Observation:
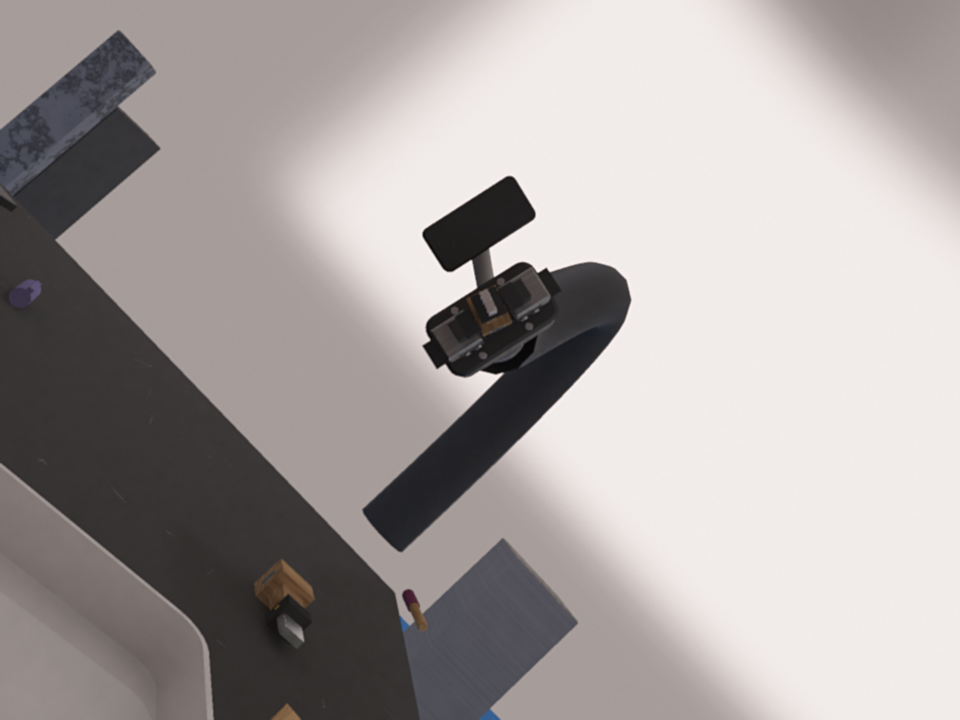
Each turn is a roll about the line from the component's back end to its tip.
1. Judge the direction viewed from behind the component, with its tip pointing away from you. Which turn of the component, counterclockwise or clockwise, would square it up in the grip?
clockwise
